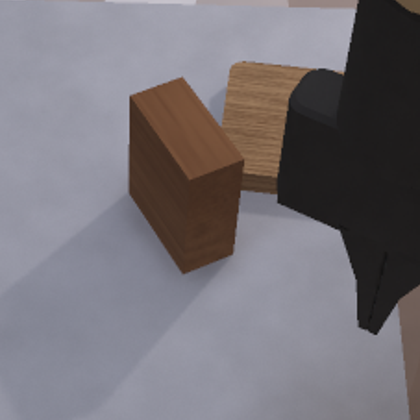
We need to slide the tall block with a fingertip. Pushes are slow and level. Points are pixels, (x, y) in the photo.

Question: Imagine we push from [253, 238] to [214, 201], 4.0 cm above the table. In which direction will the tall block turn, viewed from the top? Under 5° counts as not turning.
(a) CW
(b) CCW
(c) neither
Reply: c
